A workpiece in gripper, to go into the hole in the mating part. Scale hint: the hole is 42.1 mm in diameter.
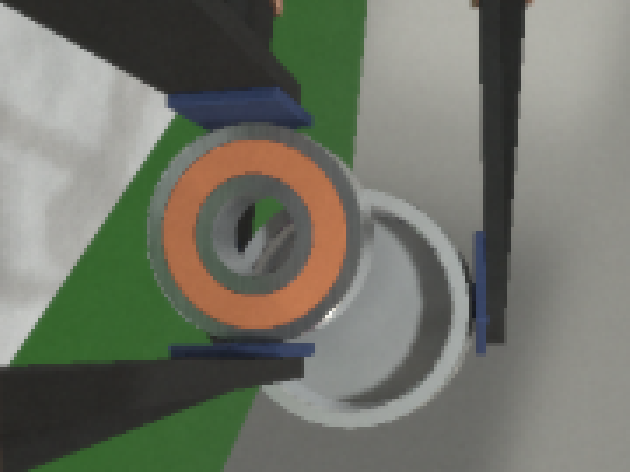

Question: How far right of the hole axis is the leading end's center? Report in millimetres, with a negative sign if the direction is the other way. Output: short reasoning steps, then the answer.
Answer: Leading end at (273, 236), hole at (348, 308)
Gap along the axis ≈ 2.7 mm
Pushed straight in, it lands at (276, 238)
Its miss has a component of 72.2 px left
Scale that way ≈ 4.85 px/mm
Offset = 72.2 / 4.85 = 14.9 mm
Answer: -14.9
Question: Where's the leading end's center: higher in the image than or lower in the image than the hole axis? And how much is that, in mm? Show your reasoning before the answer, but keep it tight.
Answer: Leading end at (273, 236), hole at (348, 308)
Gap along the axis ≈ 2.7 mm
Pushed straight in, it lands at (276, 238)
Its miss has a component of 70.4 px up in the image
Scale that way ≈ 4.9 px/mm
Offset = 70.4 / 4.9 = 14.4 mm
Answer: higher, 14.4 mm
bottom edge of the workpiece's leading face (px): (275, 338)
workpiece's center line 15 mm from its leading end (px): (253, 234)
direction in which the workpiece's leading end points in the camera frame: [0.11, -0.08, 0.99]
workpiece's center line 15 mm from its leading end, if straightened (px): (255, 230)
